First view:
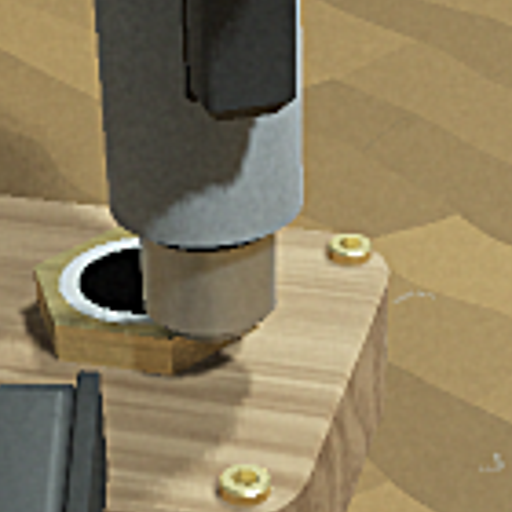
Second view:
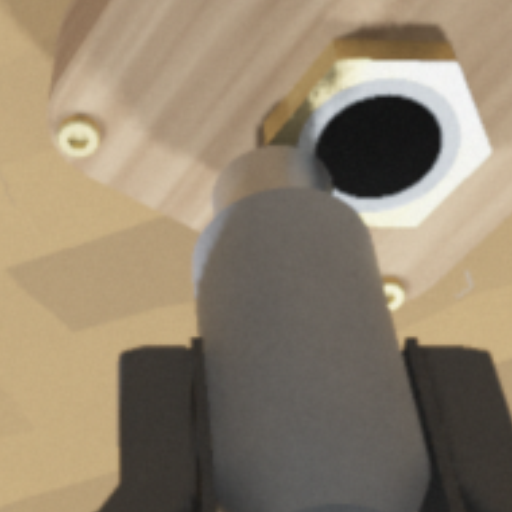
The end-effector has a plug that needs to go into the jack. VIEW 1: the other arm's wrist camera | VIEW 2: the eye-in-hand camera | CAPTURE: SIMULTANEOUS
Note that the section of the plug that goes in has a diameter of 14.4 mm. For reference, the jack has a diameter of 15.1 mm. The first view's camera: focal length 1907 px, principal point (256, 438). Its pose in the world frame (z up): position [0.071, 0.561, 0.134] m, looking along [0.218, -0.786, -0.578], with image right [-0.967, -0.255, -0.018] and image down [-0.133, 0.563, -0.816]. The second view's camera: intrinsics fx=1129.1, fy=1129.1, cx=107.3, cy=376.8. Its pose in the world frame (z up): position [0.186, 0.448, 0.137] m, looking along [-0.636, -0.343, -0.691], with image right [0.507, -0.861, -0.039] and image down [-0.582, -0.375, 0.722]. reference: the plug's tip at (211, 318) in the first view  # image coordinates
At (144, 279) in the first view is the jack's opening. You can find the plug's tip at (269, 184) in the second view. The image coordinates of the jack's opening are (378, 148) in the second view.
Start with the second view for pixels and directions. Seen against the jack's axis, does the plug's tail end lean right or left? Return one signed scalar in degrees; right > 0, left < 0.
2
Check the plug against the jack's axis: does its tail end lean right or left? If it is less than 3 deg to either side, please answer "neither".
neither
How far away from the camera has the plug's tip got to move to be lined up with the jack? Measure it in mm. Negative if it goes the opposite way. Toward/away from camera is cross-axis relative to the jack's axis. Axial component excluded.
-1.3
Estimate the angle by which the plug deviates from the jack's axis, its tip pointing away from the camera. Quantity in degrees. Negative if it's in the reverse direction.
-1
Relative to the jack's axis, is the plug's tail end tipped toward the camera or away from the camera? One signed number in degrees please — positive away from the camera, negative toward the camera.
1
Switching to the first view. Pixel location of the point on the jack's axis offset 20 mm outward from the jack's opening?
(134, 118)
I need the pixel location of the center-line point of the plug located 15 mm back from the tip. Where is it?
(205, 193)
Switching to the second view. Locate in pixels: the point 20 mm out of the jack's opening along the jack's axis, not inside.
(402, 258)
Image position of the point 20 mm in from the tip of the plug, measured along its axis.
(287, 295)
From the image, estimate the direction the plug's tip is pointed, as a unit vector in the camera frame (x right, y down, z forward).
[0.00, -0.72, 0.69]
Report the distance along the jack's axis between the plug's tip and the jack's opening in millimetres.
1.3 mm
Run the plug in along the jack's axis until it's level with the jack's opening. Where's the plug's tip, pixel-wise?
(269, 178)
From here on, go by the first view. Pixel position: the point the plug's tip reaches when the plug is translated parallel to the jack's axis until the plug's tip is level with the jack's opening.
(211, 328)
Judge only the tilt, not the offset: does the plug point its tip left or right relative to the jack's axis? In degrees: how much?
0 deg
